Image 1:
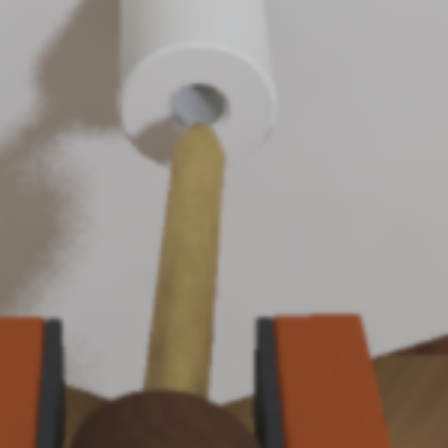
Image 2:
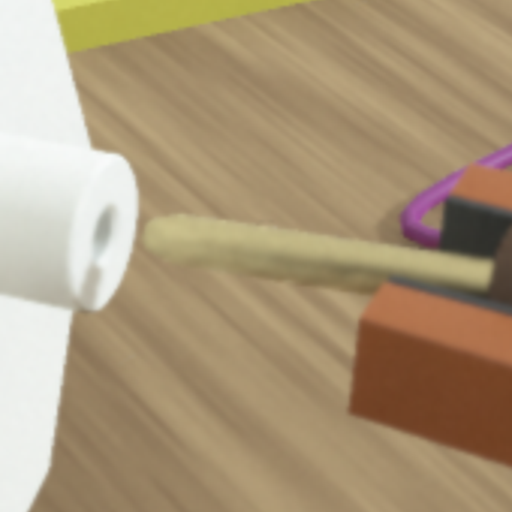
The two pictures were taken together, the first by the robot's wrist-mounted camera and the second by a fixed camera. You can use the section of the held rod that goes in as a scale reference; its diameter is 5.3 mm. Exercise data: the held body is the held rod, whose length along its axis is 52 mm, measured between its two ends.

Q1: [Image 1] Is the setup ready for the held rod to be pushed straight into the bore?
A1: No. Swing the held rod's back end 5° right and 7° away from the camera, pivoting on its tip. Move the held rod 1.1 mm away from the camera. Then slide it straight in.
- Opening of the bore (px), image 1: [197, 110]
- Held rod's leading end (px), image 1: [200, 137]
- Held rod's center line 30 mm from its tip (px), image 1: [178, 366]
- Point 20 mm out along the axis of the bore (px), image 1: [205, 262]
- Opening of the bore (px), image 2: [105, 235]
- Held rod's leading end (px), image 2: [151, 235]
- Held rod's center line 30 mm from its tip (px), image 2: [419, 276]
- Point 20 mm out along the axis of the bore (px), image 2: [285, 272]
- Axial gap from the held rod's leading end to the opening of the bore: 5.2 mm
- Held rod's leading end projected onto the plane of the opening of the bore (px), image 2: [106, 225]
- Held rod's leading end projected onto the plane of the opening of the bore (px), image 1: [198, 102]
